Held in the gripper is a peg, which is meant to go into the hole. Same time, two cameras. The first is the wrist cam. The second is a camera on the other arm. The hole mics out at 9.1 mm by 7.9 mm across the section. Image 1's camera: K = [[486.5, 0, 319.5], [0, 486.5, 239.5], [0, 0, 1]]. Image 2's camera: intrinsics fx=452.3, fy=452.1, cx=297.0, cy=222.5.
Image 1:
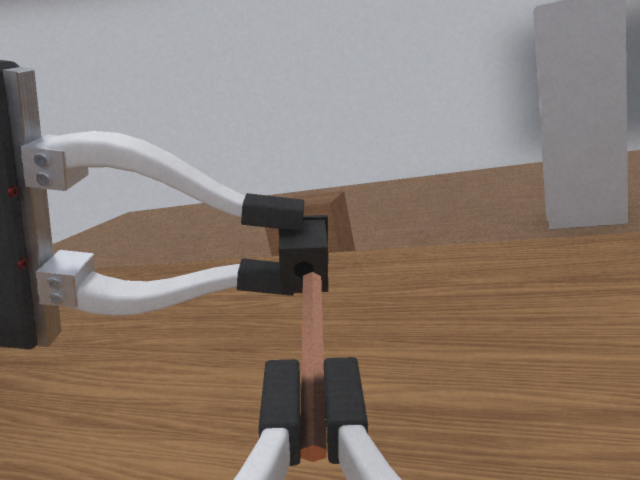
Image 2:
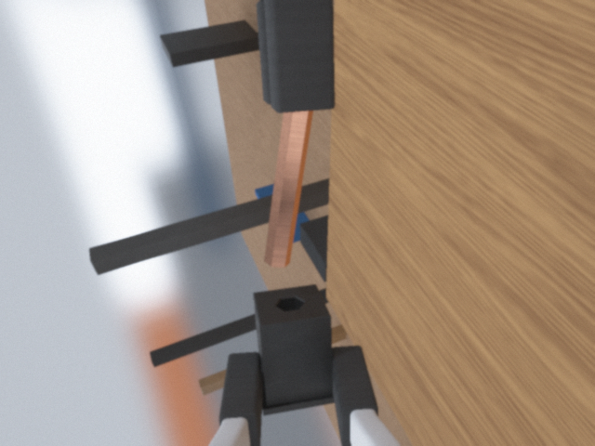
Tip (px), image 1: (311, 280)
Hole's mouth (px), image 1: (304, 270)
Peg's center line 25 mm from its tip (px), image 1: (312, 325)
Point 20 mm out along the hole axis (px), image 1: (304, 294)
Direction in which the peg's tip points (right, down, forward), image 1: [-0.02, -0.58, 0.82]
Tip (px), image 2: (276, 262)
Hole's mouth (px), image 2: (290, 303)
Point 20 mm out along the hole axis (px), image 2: (286, 246)
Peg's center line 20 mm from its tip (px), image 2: (285, 202)
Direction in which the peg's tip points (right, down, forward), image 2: [-0.14, 0.93, 0.35]
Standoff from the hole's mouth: 13.6 mm
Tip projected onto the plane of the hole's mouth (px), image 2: (279, 299)
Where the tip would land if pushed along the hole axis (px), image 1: (311, 264)
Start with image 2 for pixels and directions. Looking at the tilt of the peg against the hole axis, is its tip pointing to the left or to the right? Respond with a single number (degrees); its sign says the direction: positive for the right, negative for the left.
-11
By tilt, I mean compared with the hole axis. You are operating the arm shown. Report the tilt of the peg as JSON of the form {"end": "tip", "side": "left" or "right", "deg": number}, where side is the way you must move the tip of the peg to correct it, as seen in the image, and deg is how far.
{"end": "tip", "side": "right", "deg": 11}
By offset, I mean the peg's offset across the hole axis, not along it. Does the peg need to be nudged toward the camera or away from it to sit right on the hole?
Toward it
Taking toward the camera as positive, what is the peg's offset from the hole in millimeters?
-2.8 mm
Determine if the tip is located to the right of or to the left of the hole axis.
Left
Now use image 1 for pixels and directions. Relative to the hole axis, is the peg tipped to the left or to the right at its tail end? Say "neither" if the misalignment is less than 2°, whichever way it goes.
neither
